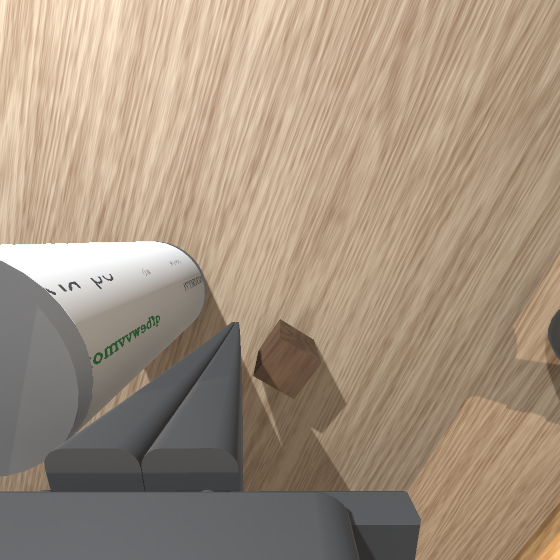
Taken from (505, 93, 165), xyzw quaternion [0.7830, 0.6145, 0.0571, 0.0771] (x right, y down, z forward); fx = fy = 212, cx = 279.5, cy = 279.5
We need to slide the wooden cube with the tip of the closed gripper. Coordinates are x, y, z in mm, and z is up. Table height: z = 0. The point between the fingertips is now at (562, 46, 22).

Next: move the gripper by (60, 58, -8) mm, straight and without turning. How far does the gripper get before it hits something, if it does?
About 16 mm
